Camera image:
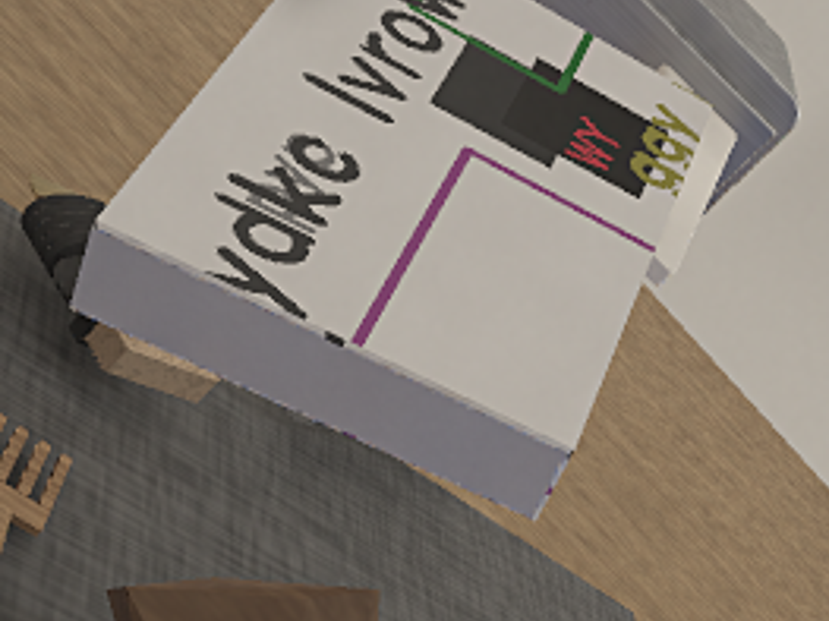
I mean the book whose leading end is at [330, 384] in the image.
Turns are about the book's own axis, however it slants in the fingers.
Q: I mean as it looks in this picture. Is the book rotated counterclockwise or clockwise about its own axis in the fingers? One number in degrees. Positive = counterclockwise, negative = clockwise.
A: +18.3

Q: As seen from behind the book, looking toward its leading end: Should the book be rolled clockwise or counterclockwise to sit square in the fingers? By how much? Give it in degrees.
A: Counterclockwise, 18.3 deg

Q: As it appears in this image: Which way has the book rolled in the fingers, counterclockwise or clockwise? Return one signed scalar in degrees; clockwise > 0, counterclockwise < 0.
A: -18.3
